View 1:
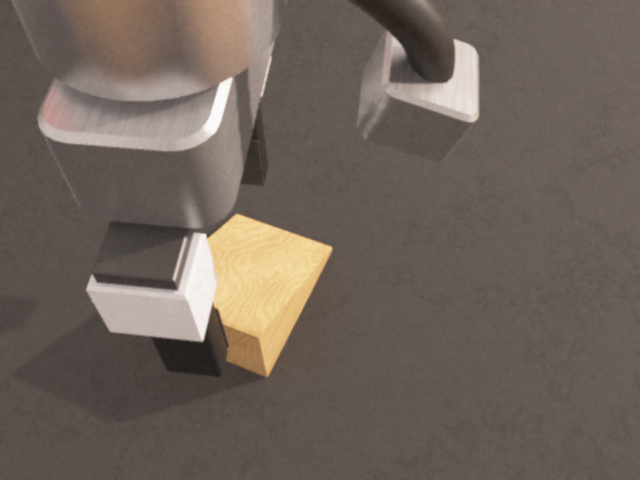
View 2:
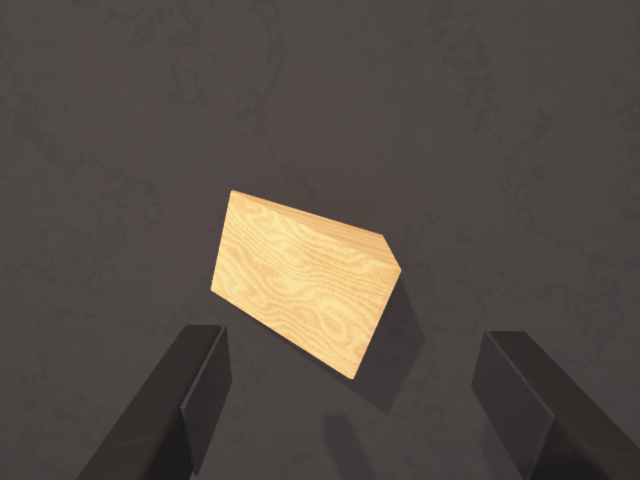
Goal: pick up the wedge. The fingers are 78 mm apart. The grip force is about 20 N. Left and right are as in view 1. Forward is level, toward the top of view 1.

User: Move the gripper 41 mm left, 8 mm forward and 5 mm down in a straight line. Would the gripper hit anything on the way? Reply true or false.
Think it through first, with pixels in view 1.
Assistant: Path of the gripper's tip: (221, 257) to (128, 248)
Height above the table: 71 mm to 66 mm
Nothing is in the way.
Answer: false
